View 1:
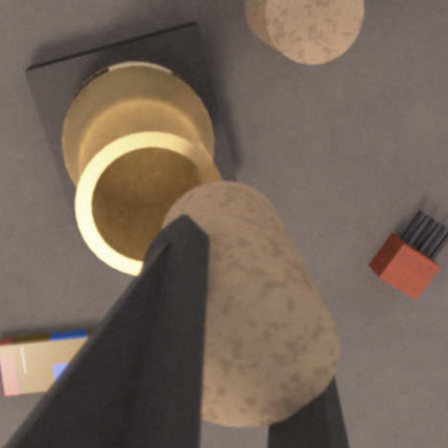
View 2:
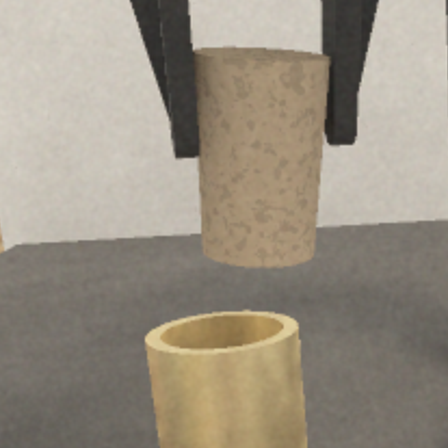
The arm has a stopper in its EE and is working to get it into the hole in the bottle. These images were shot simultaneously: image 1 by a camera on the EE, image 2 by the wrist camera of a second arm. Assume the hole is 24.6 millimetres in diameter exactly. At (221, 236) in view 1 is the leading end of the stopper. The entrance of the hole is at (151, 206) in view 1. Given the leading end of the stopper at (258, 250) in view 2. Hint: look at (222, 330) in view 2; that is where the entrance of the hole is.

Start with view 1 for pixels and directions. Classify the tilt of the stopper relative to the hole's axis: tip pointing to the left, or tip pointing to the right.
right
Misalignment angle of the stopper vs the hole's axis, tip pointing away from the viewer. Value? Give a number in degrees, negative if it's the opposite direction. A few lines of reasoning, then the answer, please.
If it were straight, the stopper would be seen about 21° from end-on
It's seen about 28° from end-on
Its rear end leans 28 - 21 = 7° away from the viewer, so its tip points toward the viewer
Answer: -7
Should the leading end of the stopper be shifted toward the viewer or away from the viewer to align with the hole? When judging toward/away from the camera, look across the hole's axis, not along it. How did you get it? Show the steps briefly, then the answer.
View 1: tip at (221, 236), hole at (151, 206)
View 2: tip at (258, 250), hole at (222, 330)
Let g be the gap along the axis, d the offset away from view 1's camera, and s the offset to the right in view 1
s ≈ 11.0 mm
In view 1 it looks 8.2 mm out along the axis: 0.3 g + 0.95 d - 0.11 s = 8.2
In view 2 it looks 15.5 mm out along the axis: 0.96 g - 0.09 d + 0.25 s = 15.5
Solving: g = 13.8 mm, d = 5.5 mm
Answer: toward
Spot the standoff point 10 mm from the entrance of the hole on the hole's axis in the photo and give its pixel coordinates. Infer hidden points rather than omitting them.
(155, 221)
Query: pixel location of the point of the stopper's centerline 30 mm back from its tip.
(244, 326)
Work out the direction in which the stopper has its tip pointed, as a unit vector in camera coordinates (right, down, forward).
[-0.10, -0.45, 0.89]
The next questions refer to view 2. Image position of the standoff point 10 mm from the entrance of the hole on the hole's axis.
(216, 281)
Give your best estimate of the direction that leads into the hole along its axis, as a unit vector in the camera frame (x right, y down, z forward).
[0.06, 0.94, 0.34]
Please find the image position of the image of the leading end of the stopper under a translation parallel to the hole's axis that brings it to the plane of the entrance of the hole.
(264, 316)
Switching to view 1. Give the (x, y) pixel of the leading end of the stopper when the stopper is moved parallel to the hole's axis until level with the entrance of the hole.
(211, 214)
